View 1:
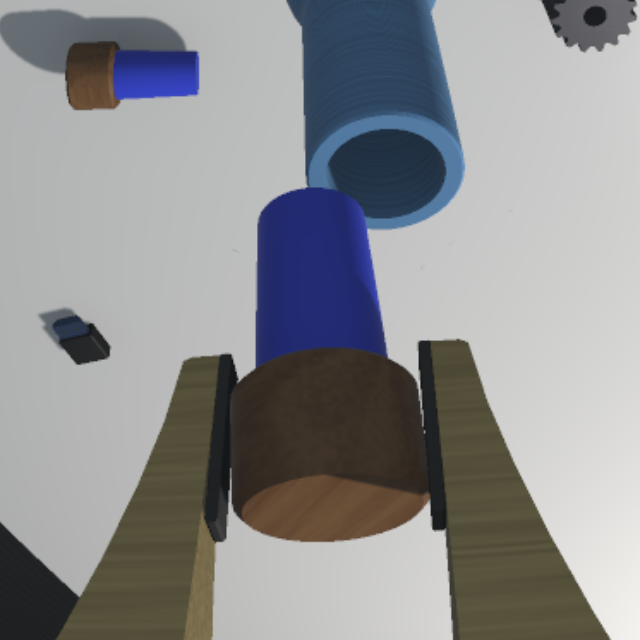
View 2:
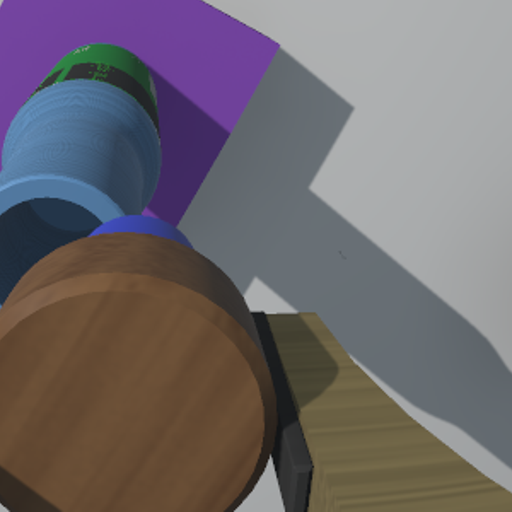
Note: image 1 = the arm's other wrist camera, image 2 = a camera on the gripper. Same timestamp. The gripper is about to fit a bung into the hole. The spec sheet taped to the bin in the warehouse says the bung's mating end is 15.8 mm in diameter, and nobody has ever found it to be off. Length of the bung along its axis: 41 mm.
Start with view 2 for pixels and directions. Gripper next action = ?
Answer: Tilt the bung's tail end 2° right and 5° to the far side, pivoting on its tip. Shift the bung 10.2 mm left and 2.8 mm to the far side. Then slide it straight in.
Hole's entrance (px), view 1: [385, 175]
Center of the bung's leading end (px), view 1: [311, 223]
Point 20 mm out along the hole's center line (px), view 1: [398, 285]
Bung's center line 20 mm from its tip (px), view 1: [320, 350]
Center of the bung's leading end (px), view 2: [136, 276]
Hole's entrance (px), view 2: [49, 263]
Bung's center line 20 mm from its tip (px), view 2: [129, 333]
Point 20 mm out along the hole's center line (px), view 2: [28, 329]
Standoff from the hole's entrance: 7.0 mm
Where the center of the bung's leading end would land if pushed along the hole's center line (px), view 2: [137, 256]
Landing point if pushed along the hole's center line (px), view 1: [310, 188]

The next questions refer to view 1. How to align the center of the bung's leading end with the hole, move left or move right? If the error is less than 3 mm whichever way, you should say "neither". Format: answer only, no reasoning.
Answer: Right

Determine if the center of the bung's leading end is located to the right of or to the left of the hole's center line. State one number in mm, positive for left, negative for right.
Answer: 10.5

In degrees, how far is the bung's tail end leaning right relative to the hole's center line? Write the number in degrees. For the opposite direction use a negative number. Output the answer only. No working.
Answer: 2

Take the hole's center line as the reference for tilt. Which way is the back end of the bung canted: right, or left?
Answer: It's canted right.
